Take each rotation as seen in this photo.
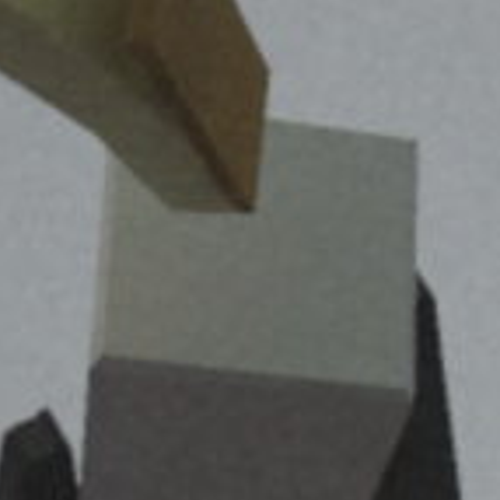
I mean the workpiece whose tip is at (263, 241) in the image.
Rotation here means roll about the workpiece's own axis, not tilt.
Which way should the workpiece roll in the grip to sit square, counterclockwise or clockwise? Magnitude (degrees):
31° counterclockwise
